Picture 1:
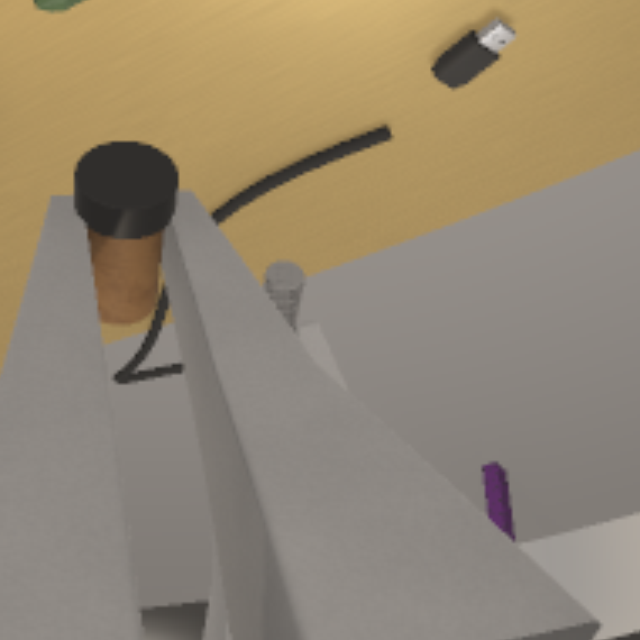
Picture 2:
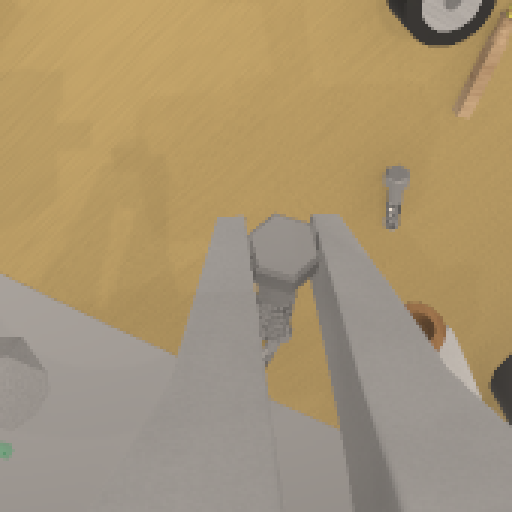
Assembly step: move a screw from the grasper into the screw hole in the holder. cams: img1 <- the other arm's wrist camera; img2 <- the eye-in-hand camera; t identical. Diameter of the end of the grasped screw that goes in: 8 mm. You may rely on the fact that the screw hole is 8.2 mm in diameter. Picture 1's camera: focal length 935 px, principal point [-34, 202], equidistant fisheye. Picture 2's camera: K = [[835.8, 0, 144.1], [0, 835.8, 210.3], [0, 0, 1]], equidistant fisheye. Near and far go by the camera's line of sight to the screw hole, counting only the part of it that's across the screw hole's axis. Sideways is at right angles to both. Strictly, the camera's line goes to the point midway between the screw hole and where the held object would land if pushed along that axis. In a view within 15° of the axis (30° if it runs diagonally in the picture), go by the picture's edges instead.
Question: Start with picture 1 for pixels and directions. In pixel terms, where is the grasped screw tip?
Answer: [285, 274]
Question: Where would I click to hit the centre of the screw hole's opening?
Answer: [118, 297]
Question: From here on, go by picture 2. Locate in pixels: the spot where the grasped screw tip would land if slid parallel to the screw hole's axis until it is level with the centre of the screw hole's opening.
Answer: [270, 330]
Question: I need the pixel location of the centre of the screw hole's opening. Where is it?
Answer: [417, 328]
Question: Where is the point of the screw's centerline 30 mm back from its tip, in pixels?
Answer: [281, 263]
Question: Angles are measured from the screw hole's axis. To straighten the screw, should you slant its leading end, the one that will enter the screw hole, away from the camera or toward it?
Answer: toward
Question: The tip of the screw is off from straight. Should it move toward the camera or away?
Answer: toward
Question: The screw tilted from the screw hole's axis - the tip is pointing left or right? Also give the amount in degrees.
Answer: Right, 1°
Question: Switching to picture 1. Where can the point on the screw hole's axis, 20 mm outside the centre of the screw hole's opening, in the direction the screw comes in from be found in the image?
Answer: [113, 364]
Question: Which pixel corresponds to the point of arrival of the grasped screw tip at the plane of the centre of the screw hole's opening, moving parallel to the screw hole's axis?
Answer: [287, 264]
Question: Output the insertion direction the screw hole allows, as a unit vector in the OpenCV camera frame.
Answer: [-0.07, -0.73, -0.68]
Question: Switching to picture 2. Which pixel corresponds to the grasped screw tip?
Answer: [271, 325]
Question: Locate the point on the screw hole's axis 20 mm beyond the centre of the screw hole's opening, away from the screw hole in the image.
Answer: [441, 287]
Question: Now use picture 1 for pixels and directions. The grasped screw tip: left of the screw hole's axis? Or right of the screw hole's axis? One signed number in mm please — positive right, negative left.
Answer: 30.1
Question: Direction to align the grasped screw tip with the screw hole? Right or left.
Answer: Left
